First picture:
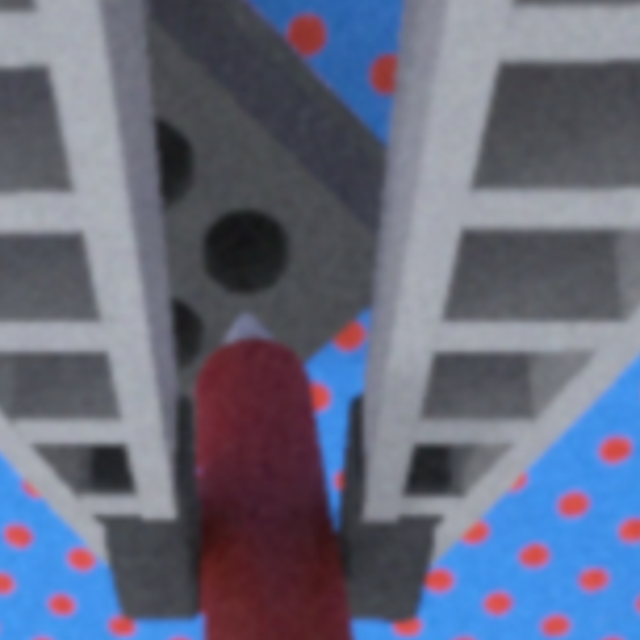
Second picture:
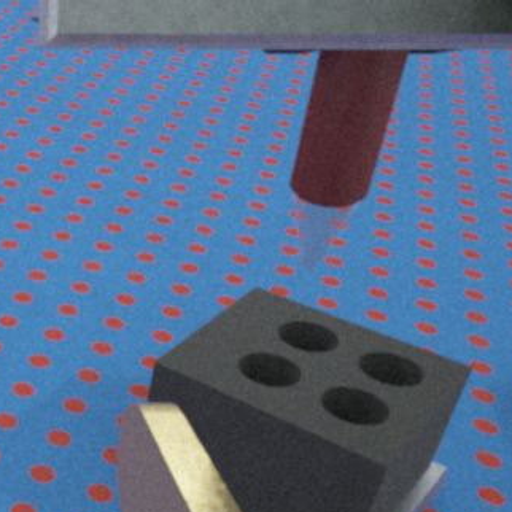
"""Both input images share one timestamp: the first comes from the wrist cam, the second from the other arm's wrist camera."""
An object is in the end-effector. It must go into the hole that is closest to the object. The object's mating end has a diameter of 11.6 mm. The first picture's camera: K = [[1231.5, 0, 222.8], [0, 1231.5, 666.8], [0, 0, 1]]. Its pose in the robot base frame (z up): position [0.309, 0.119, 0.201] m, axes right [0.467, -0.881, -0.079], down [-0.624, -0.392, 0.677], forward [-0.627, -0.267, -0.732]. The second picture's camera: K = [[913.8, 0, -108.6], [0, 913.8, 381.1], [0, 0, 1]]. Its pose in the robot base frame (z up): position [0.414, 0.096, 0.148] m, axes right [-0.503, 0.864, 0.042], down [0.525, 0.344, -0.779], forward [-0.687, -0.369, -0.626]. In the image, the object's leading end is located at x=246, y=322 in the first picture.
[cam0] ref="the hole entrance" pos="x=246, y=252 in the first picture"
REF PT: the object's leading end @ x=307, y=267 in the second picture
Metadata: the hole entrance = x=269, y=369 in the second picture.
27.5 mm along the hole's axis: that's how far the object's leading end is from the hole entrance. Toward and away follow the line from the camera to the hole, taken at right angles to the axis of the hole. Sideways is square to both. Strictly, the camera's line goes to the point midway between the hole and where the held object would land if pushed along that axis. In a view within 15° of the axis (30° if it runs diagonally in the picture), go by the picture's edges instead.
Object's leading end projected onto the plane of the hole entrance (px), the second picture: x=274, y=382
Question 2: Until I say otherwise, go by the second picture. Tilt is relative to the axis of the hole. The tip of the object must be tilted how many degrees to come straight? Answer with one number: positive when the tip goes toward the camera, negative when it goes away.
+5°
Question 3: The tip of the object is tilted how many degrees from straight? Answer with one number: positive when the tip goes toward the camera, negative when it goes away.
-5°
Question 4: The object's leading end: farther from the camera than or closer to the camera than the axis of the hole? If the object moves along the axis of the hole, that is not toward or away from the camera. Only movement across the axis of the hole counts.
Closer
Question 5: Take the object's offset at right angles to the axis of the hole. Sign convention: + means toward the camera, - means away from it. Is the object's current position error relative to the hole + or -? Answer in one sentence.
The error is +.
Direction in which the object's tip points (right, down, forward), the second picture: [0.07, 0.77, 0.63]
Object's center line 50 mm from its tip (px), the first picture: x=270, y=561
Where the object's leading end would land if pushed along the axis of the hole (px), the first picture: x=248, y=221
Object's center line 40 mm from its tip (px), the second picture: x=360, y=63
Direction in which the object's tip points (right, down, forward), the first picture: [-0.03, -0.67, 0.74]
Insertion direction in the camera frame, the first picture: [0.02, -0.72, 0.70]
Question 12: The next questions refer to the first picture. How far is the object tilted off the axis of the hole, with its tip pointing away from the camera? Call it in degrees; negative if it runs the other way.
+4
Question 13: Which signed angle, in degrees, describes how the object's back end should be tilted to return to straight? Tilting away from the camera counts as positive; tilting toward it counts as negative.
+4°
